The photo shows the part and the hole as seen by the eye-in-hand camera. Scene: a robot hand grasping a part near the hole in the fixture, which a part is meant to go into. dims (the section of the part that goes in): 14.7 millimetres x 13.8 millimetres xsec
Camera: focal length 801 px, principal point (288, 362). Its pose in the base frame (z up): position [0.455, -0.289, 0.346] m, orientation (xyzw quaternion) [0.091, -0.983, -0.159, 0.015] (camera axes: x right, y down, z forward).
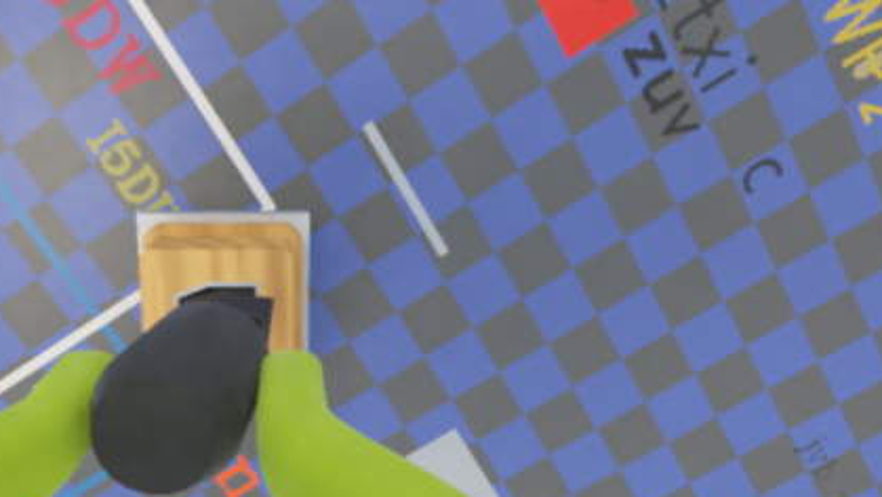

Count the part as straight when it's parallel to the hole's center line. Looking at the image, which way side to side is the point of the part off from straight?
Right
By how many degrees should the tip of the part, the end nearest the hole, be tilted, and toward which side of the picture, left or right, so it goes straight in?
6.2° to the left
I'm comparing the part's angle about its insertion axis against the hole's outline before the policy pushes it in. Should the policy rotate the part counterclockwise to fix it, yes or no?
Yes.
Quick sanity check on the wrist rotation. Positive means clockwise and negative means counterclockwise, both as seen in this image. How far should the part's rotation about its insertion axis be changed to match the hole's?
-7.3°
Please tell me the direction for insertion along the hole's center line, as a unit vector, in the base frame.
[0.00, 0.00, -1.00]
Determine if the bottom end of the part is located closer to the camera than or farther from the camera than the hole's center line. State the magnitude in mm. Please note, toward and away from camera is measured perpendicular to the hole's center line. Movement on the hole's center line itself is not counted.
Closer, 5 mm
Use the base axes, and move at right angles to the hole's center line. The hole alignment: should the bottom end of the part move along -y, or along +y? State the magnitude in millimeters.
+y, 5 mm
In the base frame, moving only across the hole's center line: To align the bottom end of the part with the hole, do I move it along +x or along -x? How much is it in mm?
+x, 2 mm
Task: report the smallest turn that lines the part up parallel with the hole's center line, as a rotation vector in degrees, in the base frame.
[-2, -6, 0]
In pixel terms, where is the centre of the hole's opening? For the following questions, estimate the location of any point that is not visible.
(217, 326)
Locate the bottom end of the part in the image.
(225, 337)
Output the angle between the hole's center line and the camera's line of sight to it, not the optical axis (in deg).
16.6 degrees
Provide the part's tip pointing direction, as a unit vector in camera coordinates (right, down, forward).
[0.10, -0.27, 0.96]
